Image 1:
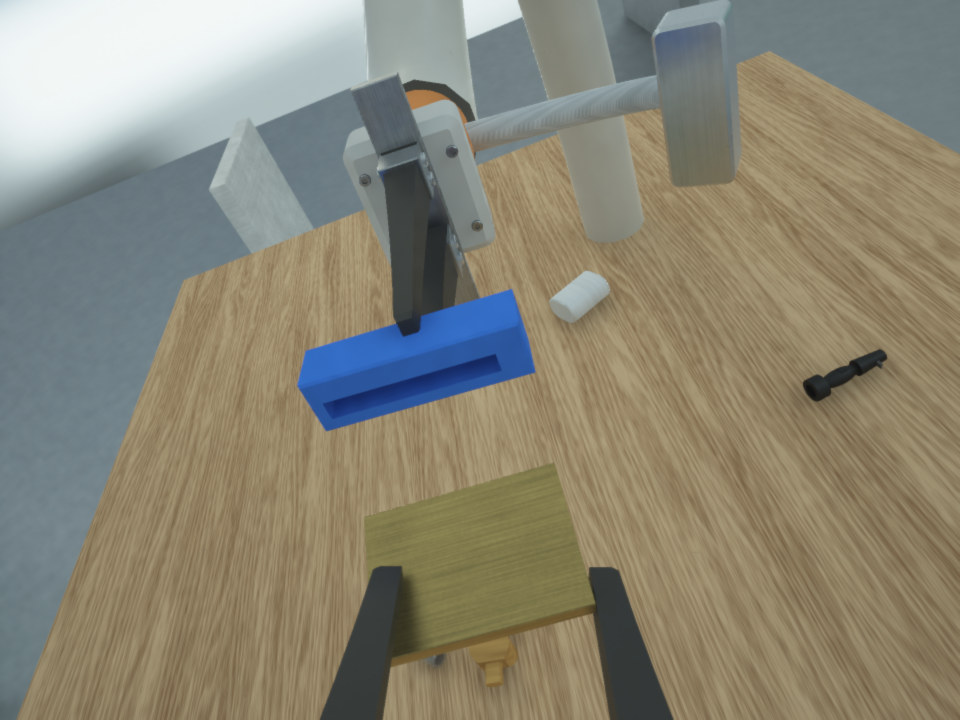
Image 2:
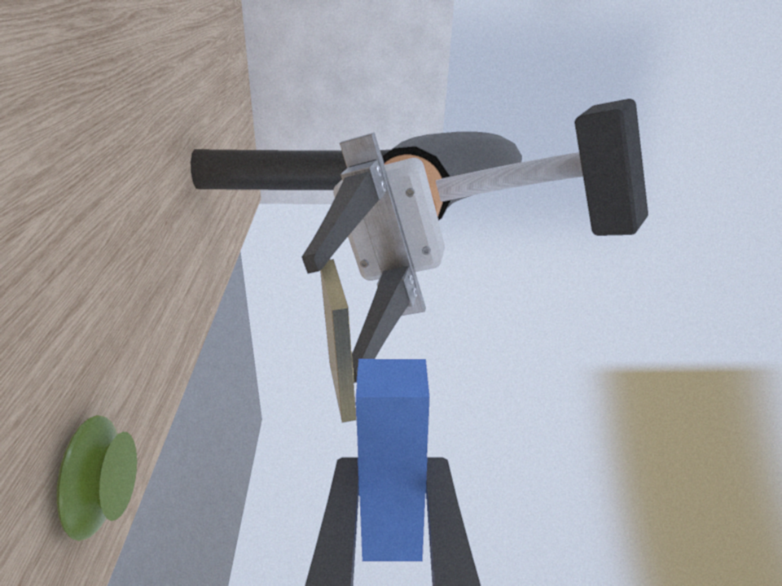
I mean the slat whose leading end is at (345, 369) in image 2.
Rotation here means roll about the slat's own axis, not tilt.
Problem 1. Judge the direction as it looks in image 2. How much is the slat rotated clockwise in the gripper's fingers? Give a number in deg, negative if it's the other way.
13
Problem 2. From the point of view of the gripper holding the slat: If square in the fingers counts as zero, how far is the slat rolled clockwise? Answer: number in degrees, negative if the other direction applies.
-13
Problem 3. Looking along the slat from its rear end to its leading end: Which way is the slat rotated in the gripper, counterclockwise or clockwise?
counterclockwise
